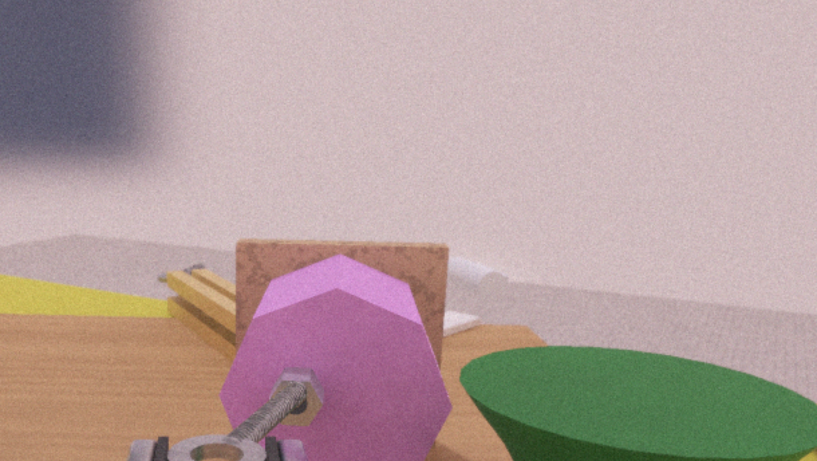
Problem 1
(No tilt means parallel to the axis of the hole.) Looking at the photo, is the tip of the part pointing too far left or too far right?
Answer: It's pointing too far right.
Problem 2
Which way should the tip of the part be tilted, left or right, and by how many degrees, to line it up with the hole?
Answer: Left, 16 degrees
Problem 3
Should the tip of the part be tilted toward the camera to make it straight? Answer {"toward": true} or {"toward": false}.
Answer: {"toward": false}
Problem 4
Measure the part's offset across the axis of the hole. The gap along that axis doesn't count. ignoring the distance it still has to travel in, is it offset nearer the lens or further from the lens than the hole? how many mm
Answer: nearer the lens, 3.1 mm
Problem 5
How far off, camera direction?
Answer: 3.1 mm too close to the camera.
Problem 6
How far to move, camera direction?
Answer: 3.1 mm away from the camera.
